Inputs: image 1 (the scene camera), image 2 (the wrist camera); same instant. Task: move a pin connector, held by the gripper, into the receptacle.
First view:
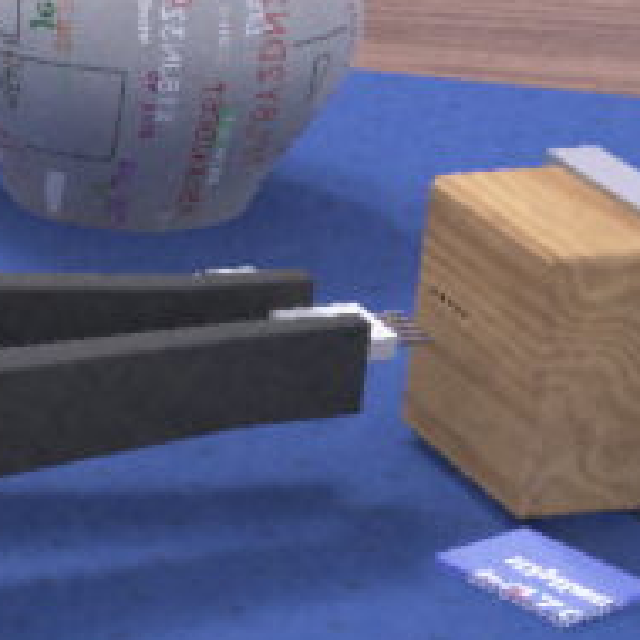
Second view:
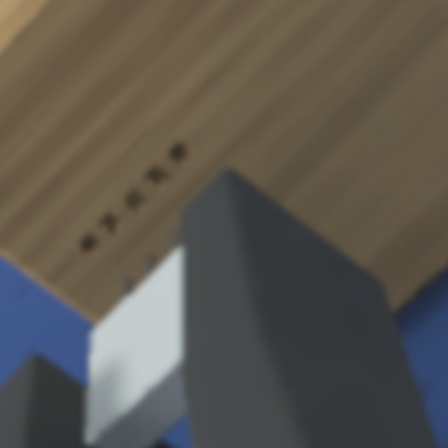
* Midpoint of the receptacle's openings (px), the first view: (449, 304)
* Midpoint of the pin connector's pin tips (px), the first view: (418, 326)
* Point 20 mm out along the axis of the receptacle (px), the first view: (354, 312)
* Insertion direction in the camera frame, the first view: [0.97, -0.11, 0.21]
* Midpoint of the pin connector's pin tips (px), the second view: (174, 234)
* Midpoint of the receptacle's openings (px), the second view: (134, 200)
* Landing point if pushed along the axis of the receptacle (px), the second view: (174, 198)
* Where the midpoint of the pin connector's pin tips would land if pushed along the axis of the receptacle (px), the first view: (454, 323)
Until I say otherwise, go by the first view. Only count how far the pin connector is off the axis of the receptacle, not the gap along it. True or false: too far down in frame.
True
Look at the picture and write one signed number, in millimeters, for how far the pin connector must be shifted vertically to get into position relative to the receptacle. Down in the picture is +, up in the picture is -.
-4 mm
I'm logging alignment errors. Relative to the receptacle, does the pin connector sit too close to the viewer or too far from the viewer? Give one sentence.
It sits too close to the viewer.
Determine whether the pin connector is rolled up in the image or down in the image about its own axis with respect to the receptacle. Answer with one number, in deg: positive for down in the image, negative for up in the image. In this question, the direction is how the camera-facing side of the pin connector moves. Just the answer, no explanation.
0.0
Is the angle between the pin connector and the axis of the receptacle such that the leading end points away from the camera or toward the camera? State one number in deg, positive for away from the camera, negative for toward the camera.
-0.2
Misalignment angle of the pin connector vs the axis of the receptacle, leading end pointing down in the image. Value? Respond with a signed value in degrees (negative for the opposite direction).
-0.4
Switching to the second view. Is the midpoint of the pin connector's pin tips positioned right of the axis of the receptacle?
Yes
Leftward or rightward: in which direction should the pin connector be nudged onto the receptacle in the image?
Leftward
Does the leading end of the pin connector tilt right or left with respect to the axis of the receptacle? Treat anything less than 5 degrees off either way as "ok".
ok
